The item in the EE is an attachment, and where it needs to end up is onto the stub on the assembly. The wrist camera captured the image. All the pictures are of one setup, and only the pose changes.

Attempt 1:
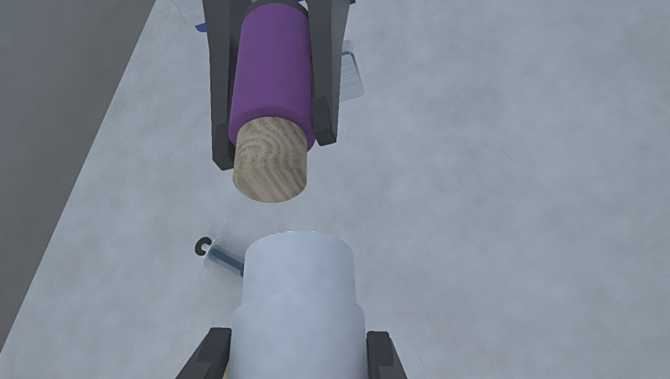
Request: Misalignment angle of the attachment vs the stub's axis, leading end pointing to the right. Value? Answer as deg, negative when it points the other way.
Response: 0
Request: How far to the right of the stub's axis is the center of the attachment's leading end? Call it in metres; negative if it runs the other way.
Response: +0.011
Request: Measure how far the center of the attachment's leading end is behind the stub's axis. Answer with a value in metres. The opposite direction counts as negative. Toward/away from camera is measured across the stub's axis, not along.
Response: +0.010
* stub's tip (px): (269, 185)
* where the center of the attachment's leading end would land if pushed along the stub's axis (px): (300, 202)

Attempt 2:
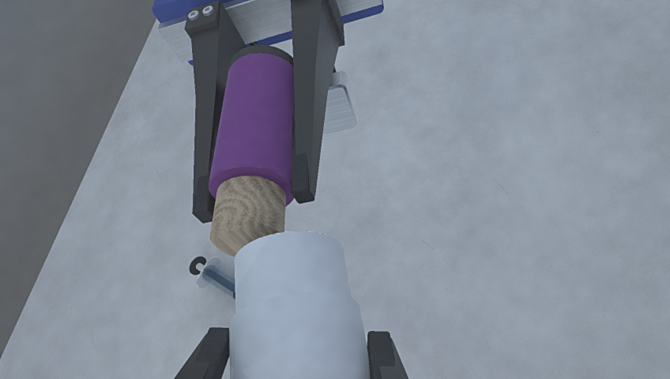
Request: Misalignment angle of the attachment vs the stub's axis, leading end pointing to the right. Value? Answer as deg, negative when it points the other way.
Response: -8
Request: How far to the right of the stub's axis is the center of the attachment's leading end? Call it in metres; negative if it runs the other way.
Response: +0.015
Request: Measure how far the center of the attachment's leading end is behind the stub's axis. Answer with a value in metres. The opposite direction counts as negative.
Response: -0.005
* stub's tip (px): (246, 244)
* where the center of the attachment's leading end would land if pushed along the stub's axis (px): (290, 240)

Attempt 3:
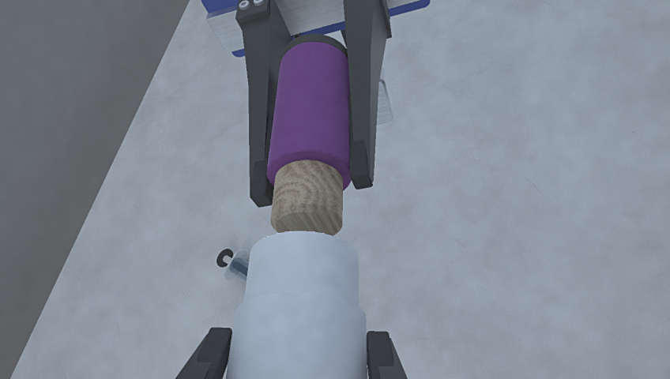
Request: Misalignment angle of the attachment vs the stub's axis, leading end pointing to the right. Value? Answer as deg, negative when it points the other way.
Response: 0
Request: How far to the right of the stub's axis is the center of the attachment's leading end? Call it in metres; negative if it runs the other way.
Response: 0.000
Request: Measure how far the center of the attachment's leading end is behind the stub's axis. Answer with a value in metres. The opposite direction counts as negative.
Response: 0.000
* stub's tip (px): (306, 228)
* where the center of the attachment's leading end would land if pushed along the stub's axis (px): (306, 228)

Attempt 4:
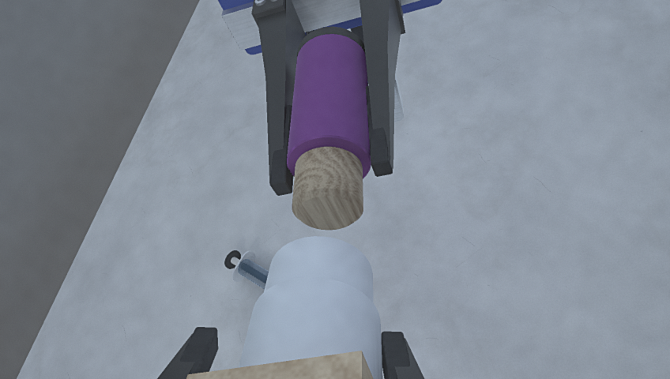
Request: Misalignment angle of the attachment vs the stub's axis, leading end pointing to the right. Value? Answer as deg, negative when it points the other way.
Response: +3
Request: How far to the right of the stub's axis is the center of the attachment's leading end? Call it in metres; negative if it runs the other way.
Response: -0.002
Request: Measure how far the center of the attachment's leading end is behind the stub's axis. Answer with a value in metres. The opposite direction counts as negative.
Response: +0.013
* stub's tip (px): (327, 214)
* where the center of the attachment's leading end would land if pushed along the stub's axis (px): (322, 232)
